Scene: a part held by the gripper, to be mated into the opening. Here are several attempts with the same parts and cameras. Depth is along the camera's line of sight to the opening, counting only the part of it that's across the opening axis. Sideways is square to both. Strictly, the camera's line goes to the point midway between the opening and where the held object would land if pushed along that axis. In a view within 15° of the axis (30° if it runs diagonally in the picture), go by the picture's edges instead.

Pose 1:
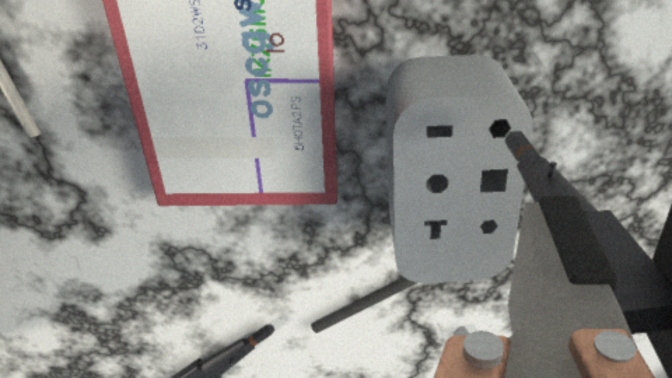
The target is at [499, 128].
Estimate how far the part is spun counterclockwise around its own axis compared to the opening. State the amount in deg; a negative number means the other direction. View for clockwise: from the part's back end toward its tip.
-1
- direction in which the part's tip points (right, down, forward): [-0.16, -0.60, 0.78]

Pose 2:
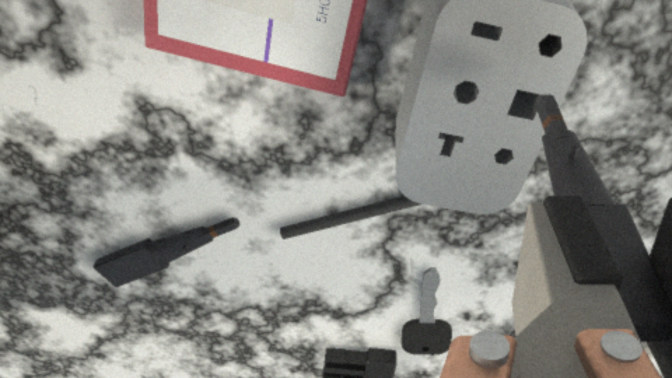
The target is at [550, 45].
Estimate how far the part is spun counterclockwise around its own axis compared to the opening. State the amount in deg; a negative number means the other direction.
15
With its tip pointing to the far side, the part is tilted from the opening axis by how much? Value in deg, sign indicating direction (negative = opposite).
-8
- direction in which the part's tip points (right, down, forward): [-0.05, -0.76, 0.65]

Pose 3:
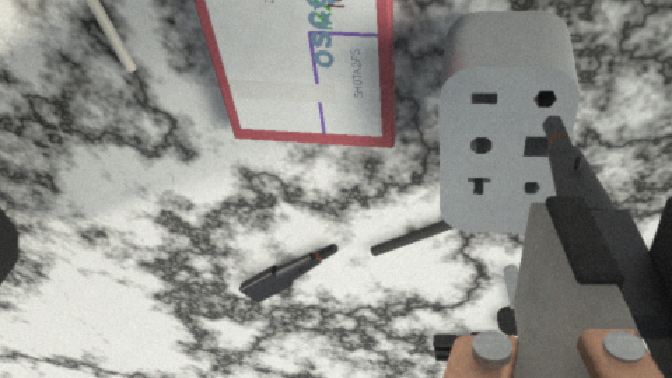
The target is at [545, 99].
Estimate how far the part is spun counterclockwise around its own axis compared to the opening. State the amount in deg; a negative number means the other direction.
-4
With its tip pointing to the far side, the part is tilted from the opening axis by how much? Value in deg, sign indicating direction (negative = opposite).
5
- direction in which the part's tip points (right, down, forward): [0.00, -0.67, 0.74]

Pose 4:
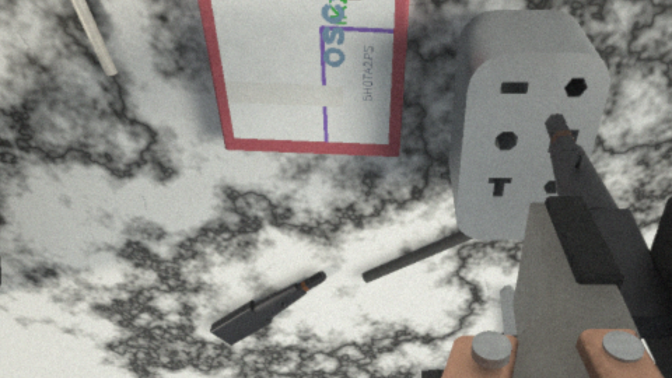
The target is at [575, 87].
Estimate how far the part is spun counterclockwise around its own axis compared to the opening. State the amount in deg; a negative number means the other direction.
2
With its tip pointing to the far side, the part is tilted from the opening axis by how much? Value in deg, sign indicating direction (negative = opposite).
0
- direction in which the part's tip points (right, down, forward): [0.01, -0.68, 0.73]

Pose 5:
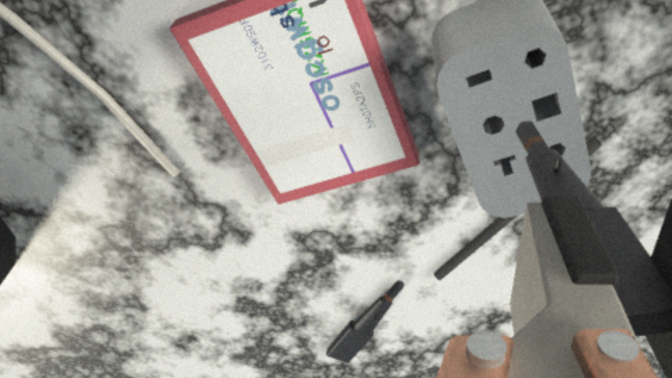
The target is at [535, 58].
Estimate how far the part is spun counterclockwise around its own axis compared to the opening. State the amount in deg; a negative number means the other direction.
-17
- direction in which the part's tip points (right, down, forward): [-0.12, -0.65, 0.75]

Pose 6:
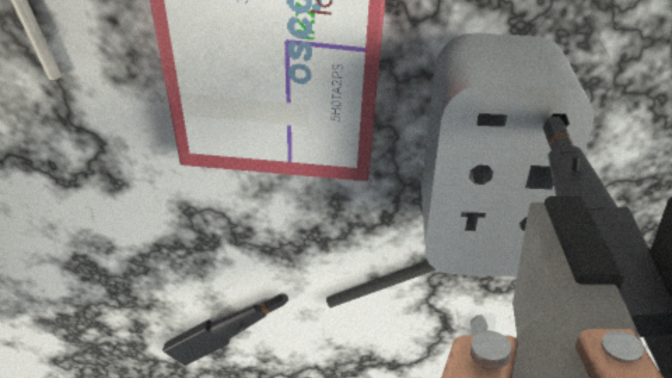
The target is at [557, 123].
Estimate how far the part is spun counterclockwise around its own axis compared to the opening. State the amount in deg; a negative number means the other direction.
12
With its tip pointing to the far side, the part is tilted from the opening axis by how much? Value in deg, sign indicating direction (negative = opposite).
1
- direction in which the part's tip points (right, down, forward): [0.00, -0.67, 0.74]

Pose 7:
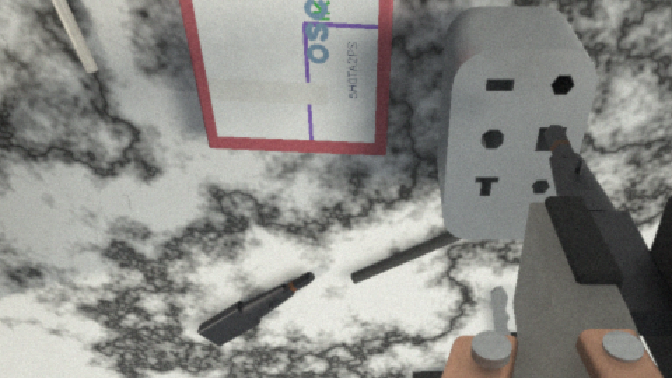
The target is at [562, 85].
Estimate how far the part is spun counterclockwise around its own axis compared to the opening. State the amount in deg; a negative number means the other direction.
0
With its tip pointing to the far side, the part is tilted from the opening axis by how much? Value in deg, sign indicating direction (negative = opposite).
3
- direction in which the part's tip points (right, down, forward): [0.02, -0.64, 0.77]

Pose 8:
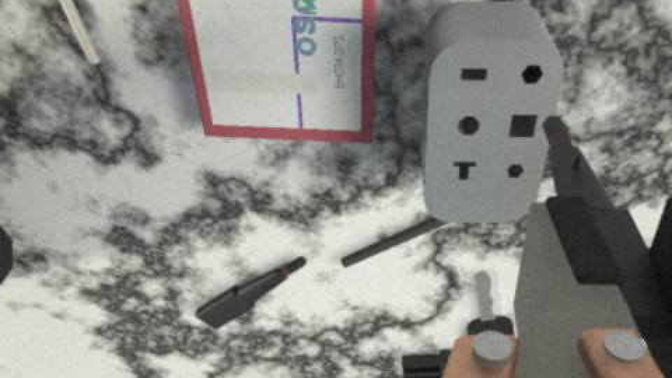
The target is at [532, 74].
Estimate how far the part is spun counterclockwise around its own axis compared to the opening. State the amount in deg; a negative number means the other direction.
0
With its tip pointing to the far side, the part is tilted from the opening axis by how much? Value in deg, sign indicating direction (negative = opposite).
0
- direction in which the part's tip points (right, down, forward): [0.00, -0.67, 0.74]
